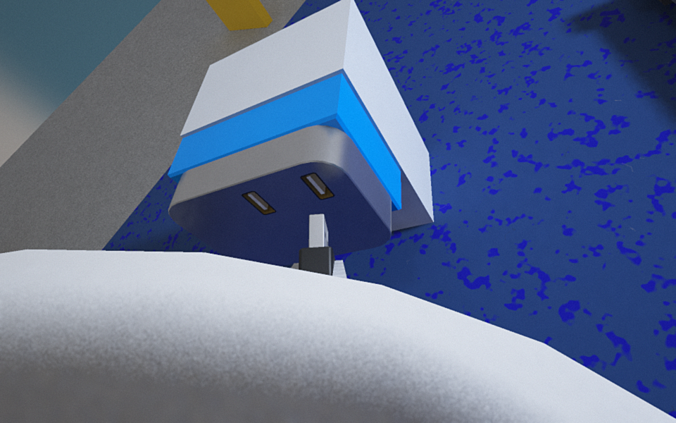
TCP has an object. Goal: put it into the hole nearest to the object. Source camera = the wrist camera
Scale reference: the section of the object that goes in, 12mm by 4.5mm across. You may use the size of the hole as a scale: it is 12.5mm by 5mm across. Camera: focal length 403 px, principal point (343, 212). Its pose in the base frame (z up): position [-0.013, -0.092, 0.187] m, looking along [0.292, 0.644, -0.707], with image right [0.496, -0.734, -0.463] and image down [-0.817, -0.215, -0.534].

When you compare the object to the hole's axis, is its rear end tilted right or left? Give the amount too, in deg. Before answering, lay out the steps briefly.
Tip at (319, 223)
10 mm back along its center line: (319, 252)
If it were straight, that would be at (315, 251)
The difference has a component of 3.6 px right
At about 3.33 px/mm, that's 3.6 / 3.33 = 1.1 mm
Its rear end leans asin(1.1 / 10) = 6° that way, so its tip points left
So: Right, 6 degrees
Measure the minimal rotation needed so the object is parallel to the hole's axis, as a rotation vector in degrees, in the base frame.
[-3, 5, -4]
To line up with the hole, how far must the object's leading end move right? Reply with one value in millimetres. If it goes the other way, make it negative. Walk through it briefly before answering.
Tip at (319, 223), hole at (317, 186)
Gap along the axis ≈ 12.6 mm
Pushed straight in, it lands at (322, 192)
Its miss has a component of 5.7 px right
Scale that way ≈ 3.04 px/mm
Offset = 5.7 / 3.04 = 1.9 mm
So: -1.9
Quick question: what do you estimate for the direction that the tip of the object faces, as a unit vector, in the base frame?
[0.83, 0.54, 0.10]
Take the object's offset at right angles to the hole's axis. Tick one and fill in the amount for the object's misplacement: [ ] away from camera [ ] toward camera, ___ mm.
Away from camera, 2.6 mm
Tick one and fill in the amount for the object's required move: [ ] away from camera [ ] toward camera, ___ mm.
Toward camera, 2.6 mm
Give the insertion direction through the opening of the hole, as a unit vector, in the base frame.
[0.87, 0.49, 0.00]
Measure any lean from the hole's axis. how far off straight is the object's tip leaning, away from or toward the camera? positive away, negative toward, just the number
-3°
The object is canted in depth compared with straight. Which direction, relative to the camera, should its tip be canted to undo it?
Away from the camera
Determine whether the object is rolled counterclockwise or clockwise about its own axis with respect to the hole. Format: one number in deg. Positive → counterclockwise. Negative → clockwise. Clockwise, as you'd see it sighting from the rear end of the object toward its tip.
-23
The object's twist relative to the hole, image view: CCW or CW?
CW
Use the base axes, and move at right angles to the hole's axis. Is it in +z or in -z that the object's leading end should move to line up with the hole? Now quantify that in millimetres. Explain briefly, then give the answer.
Move right ≈ -1.9 mm, along [0.41, -0.71, -0.57]
Move away from the camera ≈ -2.6 mm, along [-0.28, 0.50, -0.82]
z: -1.9 × -0.57 + -2.6 × -0.82 = 3.2 mm
So: +z, 3.2 mm
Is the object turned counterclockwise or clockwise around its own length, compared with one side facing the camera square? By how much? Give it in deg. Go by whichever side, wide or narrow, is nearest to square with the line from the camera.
Counterclockwise, 7 degrees
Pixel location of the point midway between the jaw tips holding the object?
(319, 272)
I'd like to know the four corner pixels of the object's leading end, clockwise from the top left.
(309, 214), (323, 213), (328, 232), (314, 233)
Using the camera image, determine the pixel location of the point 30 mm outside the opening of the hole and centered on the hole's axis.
(306, 269)
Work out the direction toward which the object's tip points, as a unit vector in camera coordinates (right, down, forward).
[-0.03, -0.85, 0.52]
